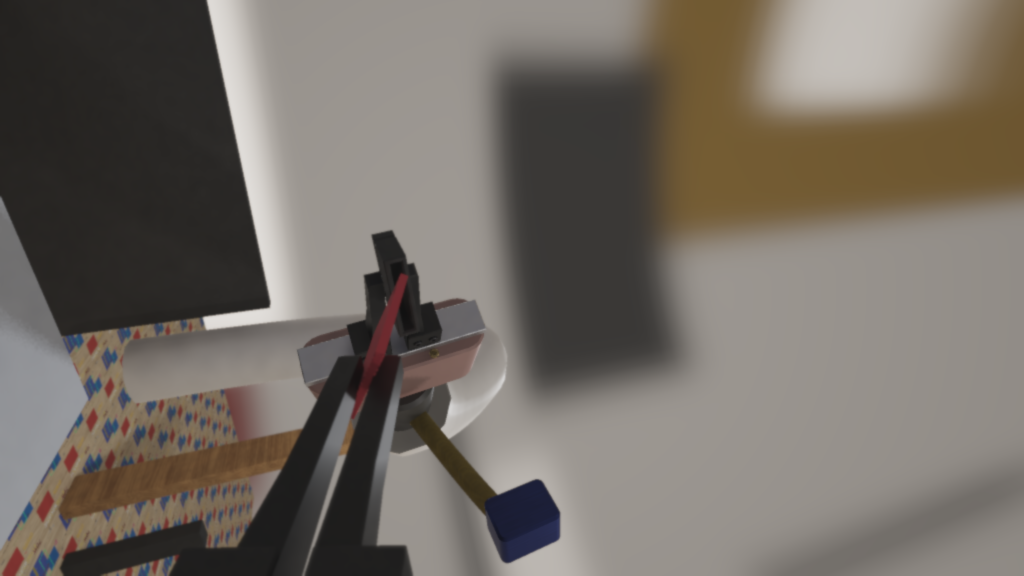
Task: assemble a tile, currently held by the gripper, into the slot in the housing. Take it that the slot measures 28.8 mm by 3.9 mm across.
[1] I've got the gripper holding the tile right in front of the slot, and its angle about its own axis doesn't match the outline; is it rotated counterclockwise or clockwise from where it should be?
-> It's rotated 29° clockwise from where it should be.

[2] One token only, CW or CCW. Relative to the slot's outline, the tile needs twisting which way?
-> CCW

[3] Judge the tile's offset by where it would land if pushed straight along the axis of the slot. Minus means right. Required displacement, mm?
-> -4.7 mm

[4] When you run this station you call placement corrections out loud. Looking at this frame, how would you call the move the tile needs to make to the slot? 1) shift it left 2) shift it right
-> 2

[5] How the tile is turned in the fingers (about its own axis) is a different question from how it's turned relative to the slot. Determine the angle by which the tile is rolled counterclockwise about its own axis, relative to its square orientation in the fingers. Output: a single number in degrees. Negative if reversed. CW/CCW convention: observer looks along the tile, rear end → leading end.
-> -27

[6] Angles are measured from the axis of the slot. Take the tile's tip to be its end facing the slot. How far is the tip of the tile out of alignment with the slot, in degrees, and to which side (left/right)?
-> 23 degrees, right

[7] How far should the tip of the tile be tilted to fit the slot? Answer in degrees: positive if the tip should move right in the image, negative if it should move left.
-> -23°

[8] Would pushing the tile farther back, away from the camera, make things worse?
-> No

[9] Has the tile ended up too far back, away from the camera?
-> No
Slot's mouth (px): (402, 298)
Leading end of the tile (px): (390, 305)
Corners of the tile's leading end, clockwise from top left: (401, 272), (408, 275), (381, 335), (374, 332)
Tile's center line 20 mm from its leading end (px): (378, 344)
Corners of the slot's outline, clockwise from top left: (390, 264), (401, 262), (414, 329), (404, 332)
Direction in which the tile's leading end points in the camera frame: [-0.01, -0.56, 0.83]
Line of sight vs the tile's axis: 38 degrees
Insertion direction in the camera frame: [-0.40, -0.48, 0.78]
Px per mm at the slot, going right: 2.9
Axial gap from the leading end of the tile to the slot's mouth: 7.9 mm
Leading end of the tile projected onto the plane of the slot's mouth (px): (385, 293)
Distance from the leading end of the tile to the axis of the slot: 6.6 mm
